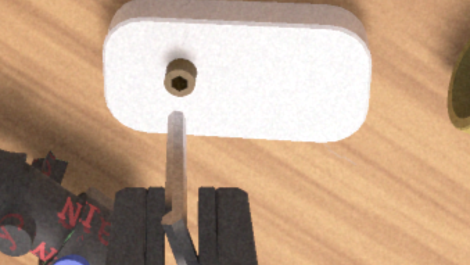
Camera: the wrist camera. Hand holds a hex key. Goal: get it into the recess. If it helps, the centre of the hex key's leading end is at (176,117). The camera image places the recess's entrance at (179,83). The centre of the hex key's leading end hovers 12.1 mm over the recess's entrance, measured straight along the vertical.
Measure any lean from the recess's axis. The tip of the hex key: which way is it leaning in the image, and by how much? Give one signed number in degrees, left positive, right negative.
4°
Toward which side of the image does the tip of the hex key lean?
Left
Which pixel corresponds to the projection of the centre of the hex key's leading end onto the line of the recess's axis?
(171,124)
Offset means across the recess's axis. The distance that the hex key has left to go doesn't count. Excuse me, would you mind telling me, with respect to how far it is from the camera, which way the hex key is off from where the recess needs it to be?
Too near the camera
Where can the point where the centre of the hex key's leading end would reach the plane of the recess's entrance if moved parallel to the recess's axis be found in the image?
(184,77)
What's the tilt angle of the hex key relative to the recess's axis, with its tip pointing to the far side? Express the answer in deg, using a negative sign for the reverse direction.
10
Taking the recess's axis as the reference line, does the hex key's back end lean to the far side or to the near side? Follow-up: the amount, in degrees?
10° to the near side
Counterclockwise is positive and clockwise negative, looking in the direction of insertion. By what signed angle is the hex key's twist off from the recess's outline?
+18°
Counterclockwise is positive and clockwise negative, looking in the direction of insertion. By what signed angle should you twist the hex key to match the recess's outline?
-18°
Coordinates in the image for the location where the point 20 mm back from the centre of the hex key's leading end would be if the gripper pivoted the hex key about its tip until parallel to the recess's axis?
(162,201)
